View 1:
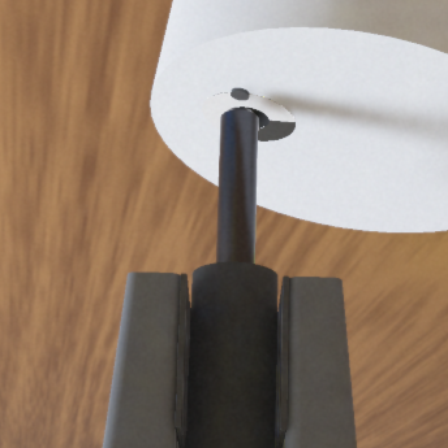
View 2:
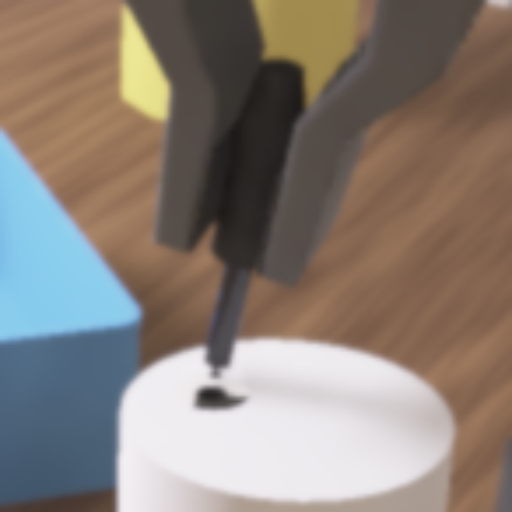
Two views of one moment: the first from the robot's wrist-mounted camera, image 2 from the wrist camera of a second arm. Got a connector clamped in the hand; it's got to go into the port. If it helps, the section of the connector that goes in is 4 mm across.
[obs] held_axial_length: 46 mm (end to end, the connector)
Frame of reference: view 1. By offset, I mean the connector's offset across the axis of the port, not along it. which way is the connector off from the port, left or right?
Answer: left
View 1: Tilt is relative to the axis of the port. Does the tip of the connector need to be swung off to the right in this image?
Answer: Yes.
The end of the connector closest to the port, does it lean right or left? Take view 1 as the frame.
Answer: It leans left.
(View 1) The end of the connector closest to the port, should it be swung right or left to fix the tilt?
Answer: It should be swung right.
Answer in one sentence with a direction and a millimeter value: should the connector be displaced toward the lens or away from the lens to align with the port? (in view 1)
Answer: It should be displaced 4 mm away from the lens.
